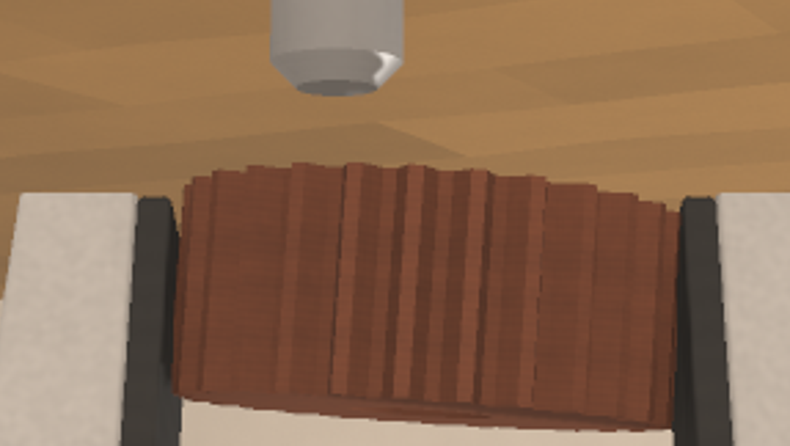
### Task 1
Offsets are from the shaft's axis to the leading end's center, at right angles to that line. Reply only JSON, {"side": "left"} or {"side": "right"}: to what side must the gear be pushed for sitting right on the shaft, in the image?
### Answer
{"side": "left"}
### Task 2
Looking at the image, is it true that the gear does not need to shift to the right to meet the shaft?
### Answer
Yes
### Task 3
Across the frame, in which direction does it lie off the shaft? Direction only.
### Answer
right
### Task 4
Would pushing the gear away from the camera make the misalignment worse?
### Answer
No
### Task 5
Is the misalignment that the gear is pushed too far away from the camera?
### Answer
No
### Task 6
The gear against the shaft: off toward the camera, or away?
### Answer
toward the camera
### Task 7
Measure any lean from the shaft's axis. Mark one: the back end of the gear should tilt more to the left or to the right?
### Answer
right
